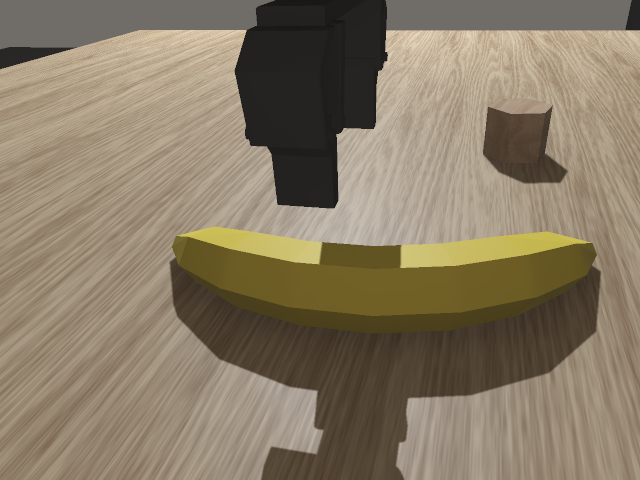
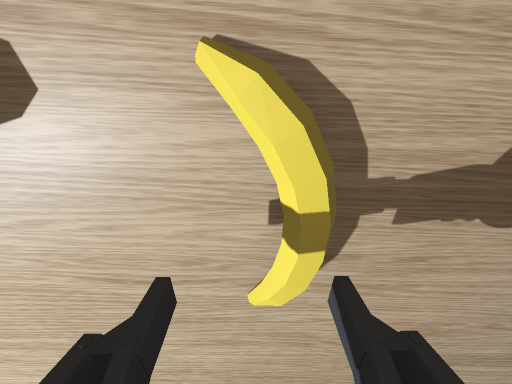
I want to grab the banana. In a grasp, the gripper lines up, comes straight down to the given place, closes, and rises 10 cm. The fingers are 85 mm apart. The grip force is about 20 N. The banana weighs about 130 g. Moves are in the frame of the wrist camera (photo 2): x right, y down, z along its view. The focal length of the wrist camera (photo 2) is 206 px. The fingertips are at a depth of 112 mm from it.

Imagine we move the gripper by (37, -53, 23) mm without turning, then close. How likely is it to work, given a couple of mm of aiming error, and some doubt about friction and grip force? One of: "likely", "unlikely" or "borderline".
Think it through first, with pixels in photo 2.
Open fingertips: (244, 191) and (373, 191)
Their height above the table: 11 mm
Way in: clear.
The fingers overlap it by 20 mm from their tips.
Width at the pads: 40 mm
Once gripped, the pads press on it head-on.
Weight: about 130 g
Center of mass: (290, 213), 17 mm horizontally from the middle of where it's gripped
The pads can hold that.
Answer: likely
